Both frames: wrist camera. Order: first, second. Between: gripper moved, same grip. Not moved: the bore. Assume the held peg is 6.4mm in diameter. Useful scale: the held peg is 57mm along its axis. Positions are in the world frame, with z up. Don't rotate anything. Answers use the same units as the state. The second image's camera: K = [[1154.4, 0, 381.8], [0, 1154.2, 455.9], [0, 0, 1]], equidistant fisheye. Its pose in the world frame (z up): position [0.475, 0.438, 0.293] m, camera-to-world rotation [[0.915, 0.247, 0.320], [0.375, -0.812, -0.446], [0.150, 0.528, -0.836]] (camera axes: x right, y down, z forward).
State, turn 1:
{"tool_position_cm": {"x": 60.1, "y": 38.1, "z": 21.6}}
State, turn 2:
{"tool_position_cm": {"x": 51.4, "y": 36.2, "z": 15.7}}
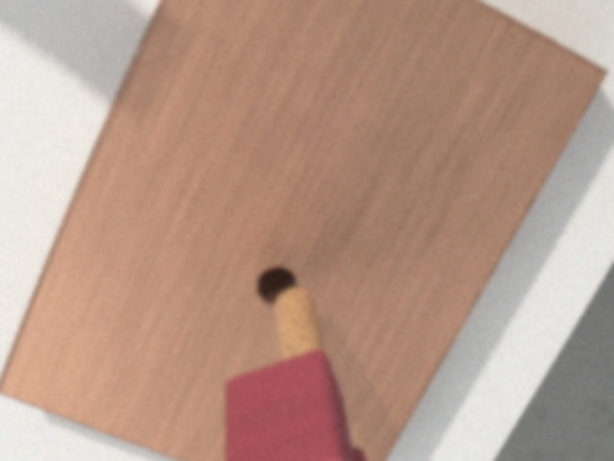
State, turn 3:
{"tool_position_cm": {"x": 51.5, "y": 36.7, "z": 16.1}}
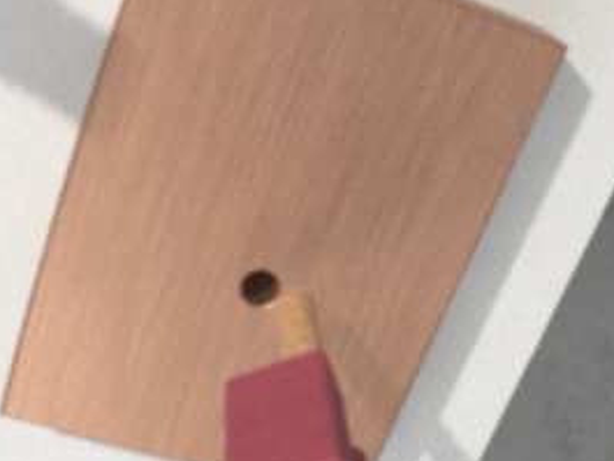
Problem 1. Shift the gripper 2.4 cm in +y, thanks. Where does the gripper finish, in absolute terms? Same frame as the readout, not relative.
{"x": 51.5, "y": 39.1, "z": 16.1}
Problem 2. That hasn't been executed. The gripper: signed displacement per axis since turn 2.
{"x": 0.1, "y": 0.5, "z": 0.4}
